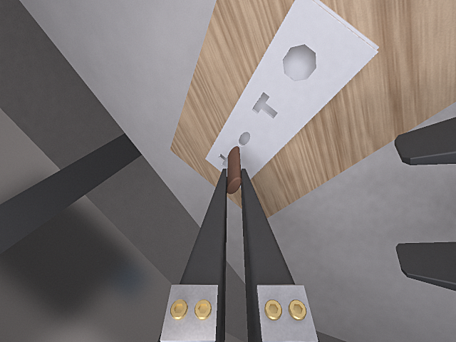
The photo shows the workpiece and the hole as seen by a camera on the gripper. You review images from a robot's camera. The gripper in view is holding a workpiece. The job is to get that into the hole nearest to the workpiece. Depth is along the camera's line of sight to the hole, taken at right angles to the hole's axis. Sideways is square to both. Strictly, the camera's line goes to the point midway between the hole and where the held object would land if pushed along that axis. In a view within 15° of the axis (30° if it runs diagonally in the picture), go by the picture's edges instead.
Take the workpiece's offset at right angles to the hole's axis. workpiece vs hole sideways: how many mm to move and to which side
1.9 mm, left
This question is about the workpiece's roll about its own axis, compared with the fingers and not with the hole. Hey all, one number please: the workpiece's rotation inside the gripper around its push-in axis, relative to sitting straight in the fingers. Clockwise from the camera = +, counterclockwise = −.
24°
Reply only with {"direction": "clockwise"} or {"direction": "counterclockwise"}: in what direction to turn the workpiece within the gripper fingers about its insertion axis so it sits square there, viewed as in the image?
{"direction": "counterclockwise"}
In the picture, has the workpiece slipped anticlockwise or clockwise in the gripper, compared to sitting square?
clockwise
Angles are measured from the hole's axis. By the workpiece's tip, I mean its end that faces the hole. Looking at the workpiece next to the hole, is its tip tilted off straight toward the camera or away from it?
Its tip is tilted off away from the camera.
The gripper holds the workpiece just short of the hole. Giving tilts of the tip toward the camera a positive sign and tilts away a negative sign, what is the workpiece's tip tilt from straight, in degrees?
-19°
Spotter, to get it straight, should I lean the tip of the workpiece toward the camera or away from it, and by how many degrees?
Toward the camera, 19°
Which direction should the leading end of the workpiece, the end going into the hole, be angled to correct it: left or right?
right
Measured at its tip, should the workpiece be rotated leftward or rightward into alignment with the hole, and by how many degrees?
Rightward, 23°
